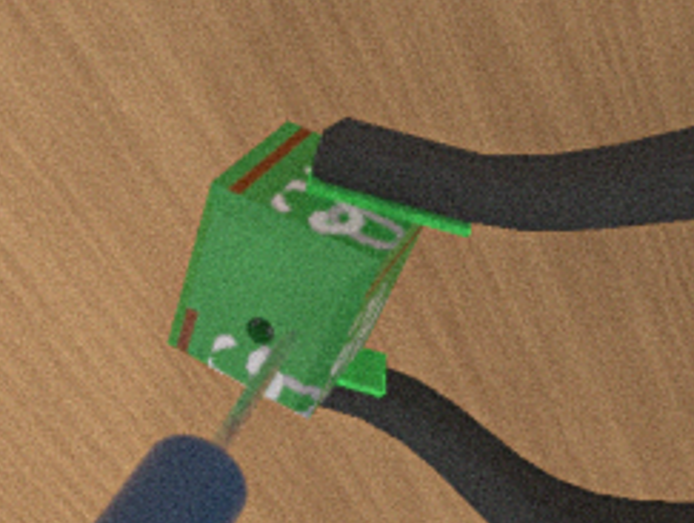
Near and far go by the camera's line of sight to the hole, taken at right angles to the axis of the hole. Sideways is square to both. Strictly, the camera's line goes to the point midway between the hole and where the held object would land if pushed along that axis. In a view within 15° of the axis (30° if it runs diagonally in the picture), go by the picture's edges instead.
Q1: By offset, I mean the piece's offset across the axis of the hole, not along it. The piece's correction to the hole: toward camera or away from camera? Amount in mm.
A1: Away from camera, 3.7 mm.
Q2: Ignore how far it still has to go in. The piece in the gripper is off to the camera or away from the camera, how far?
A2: To the camera, 3.7 mm.
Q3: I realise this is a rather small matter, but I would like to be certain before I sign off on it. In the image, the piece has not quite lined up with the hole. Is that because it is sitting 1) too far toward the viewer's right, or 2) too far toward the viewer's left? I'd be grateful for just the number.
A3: 1
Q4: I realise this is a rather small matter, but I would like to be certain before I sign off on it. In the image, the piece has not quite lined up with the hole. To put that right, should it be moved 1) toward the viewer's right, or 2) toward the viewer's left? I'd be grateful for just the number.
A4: 2
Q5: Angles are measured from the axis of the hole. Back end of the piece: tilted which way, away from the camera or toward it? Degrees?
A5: Toward the camera, 6°
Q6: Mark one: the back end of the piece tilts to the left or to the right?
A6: right
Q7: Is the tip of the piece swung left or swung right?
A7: It's swung left.
